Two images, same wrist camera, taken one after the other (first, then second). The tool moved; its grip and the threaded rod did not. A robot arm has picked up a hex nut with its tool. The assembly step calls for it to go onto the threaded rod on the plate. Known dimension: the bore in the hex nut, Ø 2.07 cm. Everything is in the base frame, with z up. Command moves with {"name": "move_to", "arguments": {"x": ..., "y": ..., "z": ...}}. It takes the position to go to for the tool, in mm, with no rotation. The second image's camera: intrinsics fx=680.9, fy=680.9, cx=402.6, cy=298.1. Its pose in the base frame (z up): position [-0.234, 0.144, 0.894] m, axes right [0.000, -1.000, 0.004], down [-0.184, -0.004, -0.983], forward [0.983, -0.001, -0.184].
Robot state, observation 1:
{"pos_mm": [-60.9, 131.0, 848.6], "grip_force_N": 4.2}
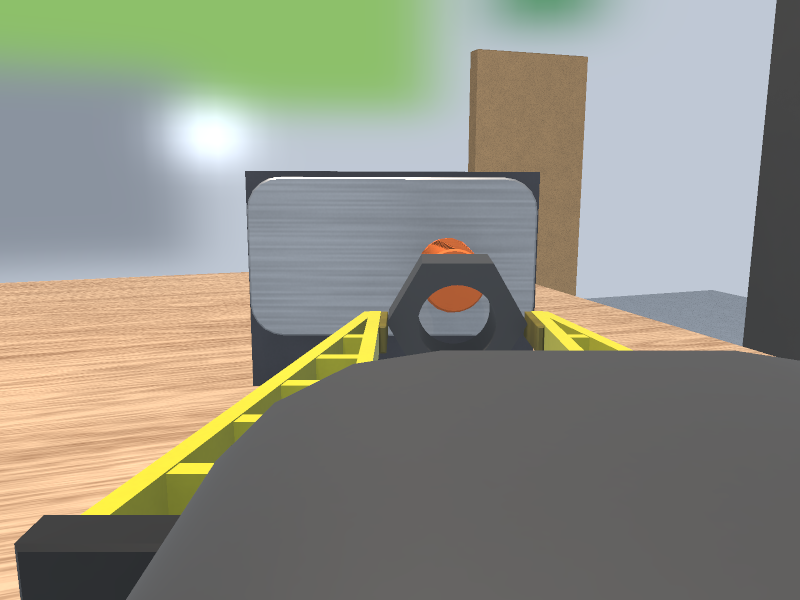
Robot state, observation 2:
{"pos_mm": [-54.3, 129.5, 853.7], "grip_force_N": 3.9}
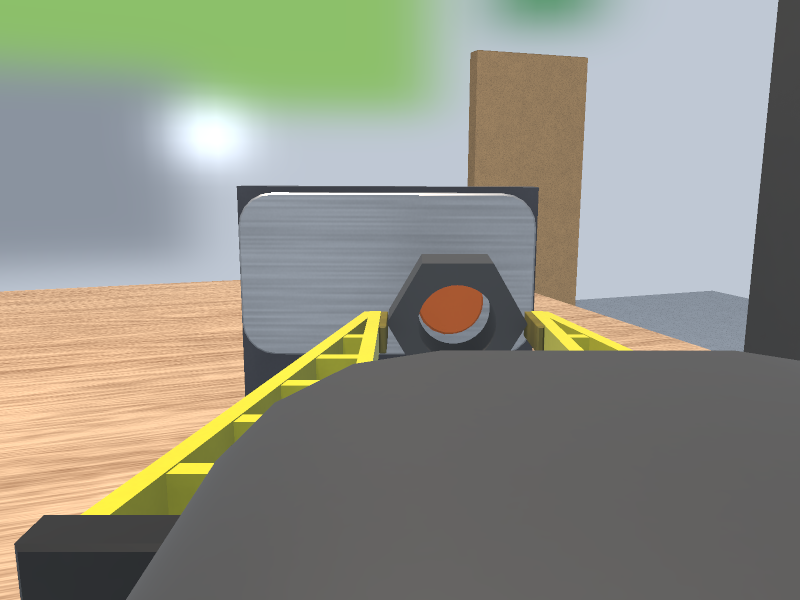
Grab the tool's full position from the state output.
[-54.3, 129.5, 853.7]

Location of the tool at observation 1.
[-60.9, 131.0, 848.6]

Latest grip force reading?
3.9 N

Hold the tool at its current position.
{"name": "move_to", "arguments": {"x": -54.3, "y": 129.5, "z": 853.7}}
